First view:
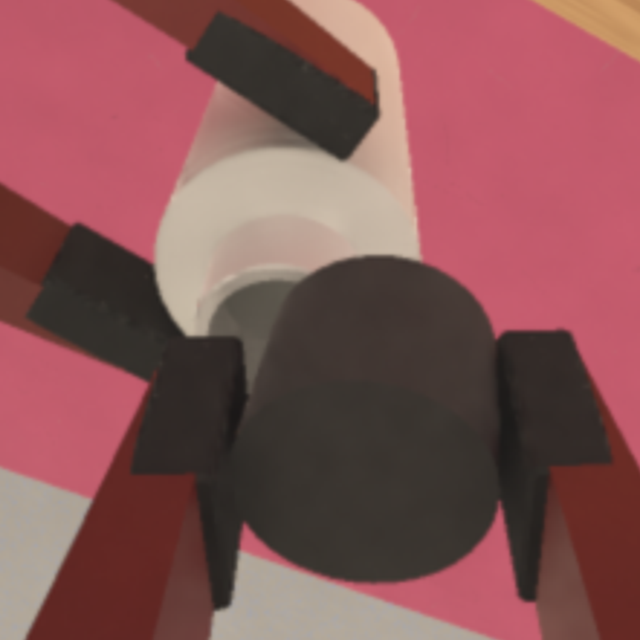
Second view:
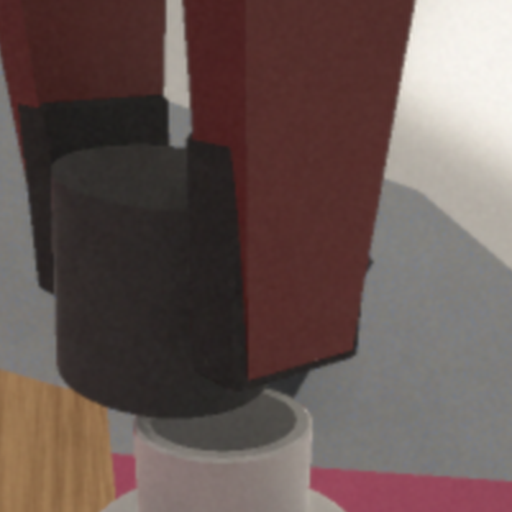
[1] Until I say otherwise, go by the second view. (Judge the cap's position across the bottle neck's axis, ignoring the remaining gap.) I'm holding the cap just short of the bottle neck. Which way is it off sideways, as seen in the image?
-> Left.
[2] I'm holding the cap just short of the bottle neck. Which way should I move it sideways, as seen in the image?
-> Right.
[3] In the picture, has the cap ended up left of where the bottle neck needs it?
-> Yes
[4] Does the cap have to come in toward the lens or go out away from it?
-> in
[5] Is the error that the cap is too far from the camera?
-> Yes
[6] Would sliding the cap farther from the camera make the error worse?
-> Yes
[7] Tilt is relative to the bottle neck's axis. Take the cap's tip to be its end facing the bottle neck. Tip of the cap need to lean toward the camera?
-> Yes
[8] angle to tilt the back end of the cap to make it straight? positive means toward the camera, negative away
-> -4°
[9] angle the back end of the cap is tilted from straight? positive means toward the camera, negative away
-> +4°
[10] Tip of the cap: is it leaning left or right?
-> Left.
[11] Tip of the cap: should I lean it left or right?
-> Right.
